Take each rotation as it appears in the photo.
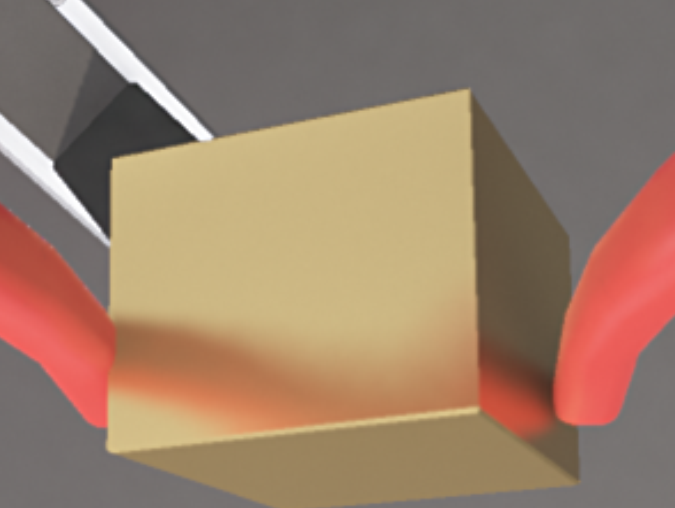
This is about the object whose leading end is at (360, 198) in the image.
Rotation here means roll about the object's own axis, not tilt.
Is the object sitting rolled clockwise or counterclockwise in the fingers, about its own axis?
Counterclockwise

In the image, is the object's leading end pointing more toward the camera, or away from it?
Away

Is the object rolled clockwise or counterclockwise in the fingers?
Counterclockwise
